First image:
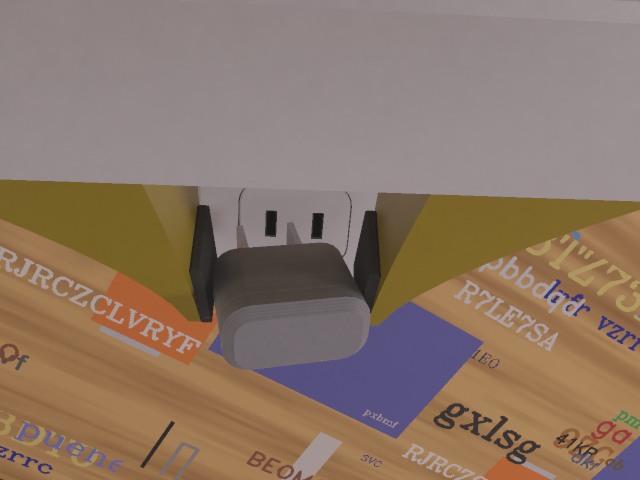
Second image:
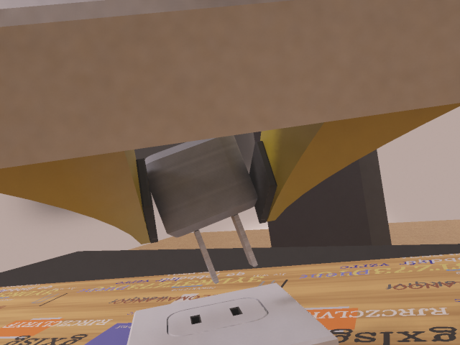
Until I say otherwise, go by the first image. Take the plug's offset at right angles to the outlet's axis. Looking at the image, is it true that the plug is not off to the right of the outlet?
Yes

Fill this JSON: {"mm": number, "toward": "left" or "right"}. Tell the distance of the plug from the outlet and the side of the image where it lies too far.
{"mm": 7.6, "toward": "left"}

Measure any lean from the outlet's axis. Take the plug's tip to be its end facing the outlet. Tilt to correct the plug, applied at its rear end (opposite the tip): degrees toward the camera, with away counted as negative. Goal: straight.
3°

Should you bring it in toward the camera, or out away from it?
Out away from it

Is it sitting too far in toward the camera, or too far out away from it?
Too far in toward the camera

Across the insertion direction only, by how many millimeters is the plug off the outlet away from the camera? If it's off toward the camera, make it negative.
-2.7 mm

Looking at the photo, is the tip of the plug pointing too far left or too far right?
It's pointing too far left.
